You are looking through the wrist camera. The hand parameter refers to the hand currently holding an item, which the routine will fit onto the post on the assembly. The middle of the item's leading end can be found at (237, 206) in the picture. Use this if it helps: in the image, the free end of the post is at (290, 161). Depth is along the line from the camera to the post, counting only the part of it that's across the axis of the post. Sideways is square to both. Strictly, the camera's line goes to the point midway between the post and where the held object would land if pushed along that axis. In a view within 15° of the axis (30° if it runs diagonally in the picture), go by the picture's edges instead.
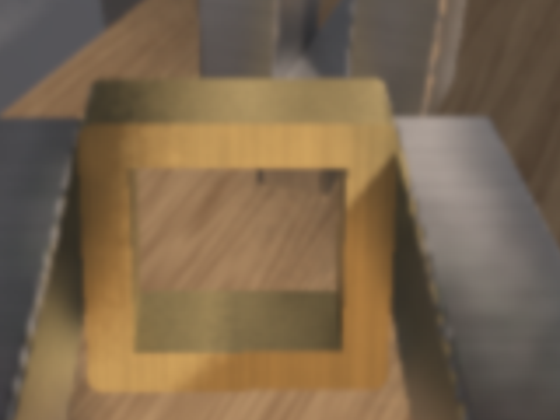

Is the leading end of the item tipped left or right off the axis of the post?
Left
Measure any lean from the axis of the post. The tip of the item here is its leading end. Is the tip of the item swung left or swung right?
It's swung left.
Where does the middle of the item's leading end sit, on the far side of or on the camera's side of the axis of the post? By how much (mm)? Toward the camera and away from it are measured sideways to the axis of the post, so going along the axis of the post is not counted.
Camera's side, 2.7 mm
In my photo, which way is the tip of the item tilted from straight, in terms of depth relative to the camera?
Away from the camera
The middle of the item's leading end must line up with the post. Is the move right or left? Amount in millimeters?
Right, 1.7 mm
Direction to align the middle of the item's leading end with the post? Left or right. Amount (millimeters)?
Right, 1.7 mm
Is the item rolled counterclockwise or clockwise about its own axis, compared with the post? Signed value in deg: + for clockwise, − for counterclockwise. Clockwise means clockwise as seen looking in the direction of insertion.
0.0
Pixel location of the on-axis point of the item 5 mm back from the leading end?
(238, 245)
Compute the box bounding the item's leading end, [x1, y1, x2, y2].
[89, 75, 385, 328]
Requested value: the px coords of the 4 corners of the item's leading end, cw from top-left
(89, 76), (385, 75), (376, 326), (99, 328)
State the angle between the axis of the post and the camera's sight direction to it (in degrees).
35.5°
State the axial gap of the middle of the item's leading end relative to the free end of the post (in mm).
12.3 mm
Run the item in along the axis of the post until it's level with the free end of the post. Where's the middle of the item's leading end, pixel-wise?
(287, 128)
